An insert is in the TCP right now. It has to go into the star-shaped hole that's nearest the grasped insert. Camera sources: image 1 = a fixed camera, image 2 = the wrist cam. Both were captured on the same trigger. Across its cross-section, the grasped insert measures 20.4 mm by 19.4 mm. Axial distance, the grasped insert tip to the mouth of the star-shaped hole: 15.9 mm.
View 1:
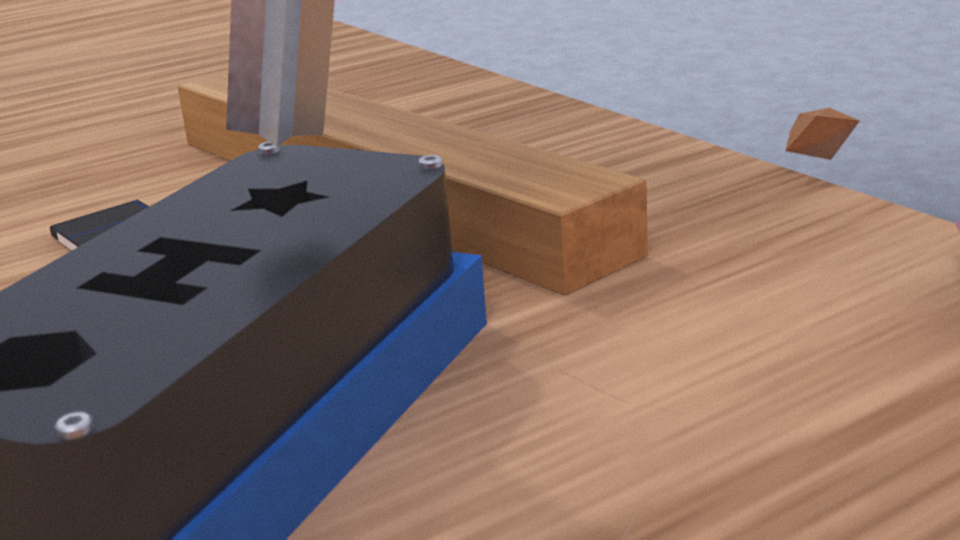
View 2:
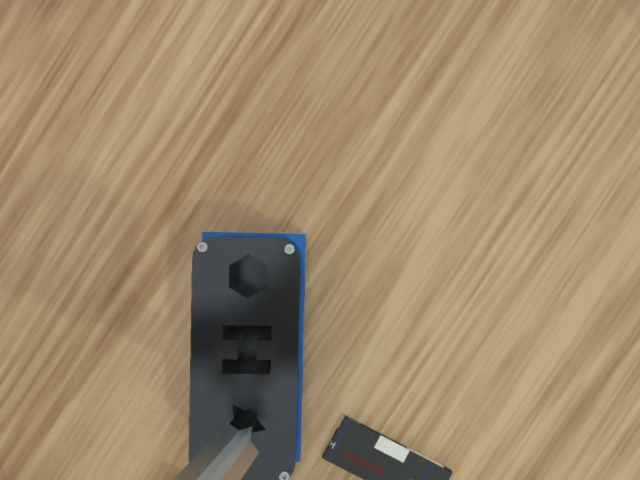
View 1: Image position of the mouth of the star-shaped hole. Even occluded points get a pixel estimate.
(279, 198)
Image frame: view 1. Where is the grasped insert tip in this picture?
(274, 125)
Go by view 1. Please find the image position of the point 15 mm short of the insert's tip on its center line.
(278, 59)
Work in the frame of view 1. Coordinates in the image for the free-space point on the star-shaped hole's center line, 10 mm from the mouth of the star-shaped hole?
(272, 154)
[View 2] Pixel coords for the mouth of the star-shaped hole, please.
(245, 422)
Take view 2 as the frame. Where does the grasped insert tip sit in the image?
(239, 442)
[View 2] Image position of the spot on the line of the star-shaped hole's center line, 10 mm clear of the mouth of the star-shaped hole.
(241, 432)
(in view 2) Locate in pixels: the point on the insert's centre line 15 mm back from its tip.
(225, 459)
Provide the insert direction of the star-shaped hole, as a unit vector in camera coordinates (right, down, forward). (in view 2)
[-0.01, -0.02, 1.00]
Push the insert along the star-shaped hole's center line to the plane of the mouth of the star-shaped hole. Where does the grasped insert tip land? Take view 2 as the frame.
(245, 426)
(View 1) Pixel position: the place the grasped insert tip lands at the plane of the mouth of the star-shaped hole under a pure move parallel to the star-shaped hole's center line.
(284, 195)
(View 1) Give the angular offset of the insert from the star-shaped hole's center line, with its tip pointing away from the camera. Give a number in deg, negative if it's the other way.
8
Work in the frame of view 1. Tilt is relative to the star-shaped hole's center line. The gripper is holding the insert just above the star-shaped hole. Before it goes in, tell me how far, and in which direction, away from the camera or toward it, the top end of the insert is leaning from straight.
8 degrees, toward the camera
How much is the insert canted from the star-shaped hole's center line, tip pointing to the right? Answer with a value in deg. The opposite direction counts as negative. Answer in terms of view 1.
-11
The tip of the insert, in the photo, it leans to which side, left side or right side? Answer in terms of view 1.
left
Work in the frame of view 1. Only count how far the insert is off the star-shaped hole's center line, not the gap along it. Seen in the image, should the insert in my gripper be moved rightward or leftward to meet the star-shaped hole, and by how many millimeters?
Leftward, 1 mm
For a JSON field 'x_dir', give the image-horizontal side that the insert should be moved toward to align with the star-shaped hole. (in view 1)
left
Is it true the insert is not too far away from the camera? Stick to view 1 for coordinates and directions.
No
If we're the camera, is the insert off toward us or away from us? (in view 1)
away from us
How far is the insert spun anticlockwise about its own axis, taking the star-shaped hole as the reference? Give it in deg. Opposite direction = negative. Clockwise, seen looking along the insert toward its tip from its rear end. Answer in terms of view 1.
0
